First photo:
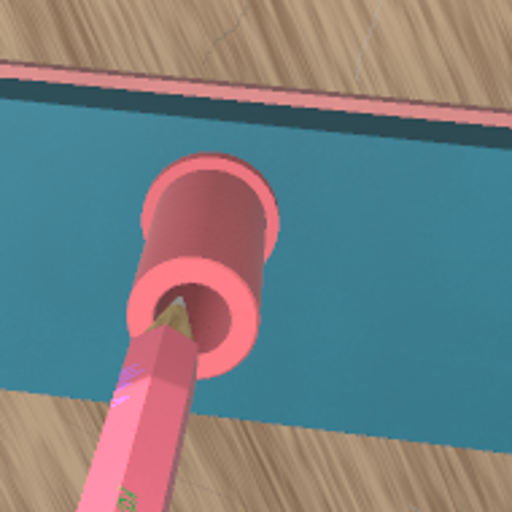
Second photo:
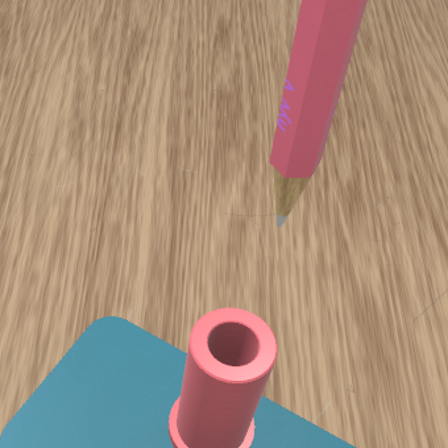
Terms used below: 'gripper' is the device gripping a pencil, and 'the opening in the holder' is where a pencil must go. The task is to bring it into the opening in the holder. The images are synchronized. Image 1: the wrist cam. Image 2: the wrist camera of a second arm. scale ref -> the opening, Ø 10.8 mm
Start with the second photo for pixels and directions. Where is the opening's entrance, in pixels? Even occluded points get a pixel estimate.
(233,343)

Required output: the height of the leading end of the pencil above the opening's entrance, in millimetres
23.9

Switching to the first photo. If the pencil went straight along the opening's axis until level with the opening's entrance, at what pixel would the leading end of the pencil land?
(193,232)

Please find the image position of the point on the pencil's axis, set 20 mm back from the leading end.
(160,374)

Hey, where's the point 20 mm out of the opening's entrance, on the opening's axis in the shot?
(181,382)

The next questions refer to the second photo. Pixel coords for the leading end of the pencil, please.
(279,225)

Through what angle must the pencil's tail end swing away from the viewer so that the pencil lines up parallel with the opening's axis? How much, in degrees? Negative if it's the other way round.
+1

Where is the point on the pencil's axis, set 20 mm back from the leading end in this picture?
(299,143)

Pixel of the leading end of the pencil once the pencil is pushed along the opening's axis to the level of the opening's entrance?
(257,299)

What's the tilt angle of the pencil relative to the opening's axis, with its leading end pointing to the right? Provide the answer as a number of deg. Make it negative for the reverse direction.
+2

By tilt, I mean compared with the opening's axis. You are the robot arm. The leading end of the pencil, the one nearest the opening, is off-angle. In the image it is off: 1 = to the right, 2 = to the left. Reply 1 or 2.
1

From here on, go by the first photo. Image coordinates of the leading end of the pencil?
(179,299)

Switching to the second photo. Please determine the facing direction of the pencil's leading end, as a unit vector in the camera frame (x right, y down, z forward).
[0.01, 0.56, 0.83]

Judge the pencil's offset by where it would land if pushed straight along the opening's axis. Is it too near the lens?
No

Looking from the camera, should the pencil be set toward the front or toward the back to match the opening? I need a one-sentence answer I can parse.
It should be set toward the front.

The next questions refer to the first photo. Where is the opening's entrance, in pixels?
(192,320)
